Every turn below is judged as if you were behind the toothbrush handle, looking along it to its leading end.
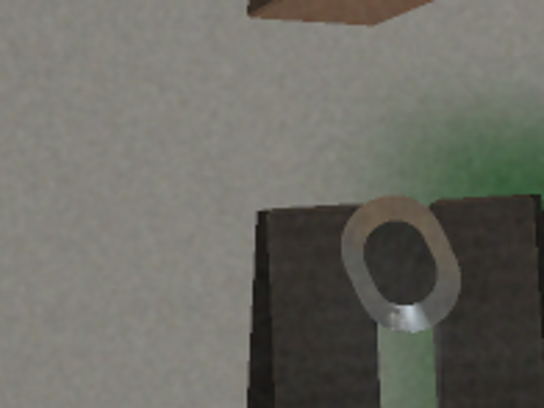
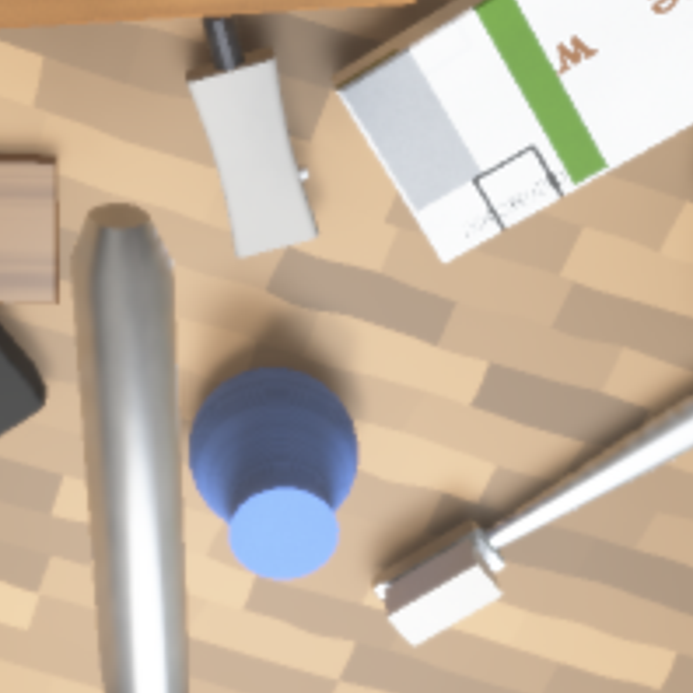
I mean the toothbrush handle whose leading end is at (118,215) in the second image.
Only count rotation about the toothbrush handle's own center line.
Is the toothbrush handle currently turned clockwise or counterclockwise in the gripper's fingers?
Clockwise
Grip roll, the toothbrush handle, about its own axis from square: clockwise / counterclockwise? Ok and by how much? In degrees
Clockwise, 22 degrees
